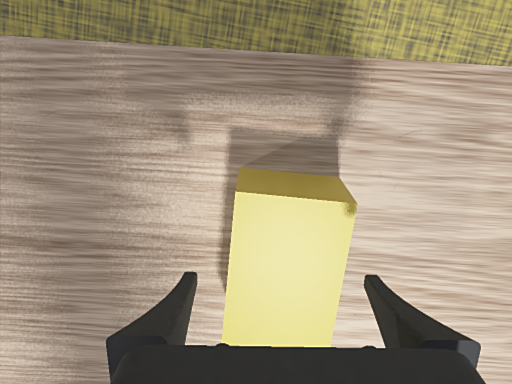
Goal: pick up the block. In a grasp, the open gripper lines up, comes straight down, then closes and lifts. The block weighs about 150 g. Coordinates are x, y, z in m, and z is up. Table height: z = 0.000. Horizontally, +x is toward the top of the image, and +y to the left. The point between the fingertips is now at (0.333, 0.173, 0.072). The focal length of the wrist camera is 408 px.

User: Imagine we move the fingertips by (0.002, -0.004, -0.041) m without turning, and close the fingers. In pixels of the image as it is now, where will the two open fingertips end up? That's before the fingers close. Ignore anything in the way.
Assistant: (218, 229) and (351, 231)

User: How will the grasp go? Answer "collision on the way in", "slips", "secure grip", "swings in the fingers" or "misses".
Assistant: secure grip
